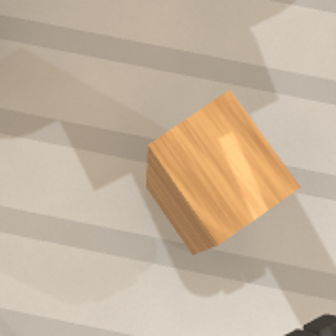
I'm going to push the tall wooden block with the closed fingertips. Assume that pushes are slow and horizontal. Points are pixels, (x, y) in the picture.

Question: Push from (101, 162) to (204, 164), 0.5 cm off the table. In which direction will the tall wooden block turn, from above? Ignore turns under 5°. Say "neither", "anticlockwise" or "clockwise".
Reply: clockwise
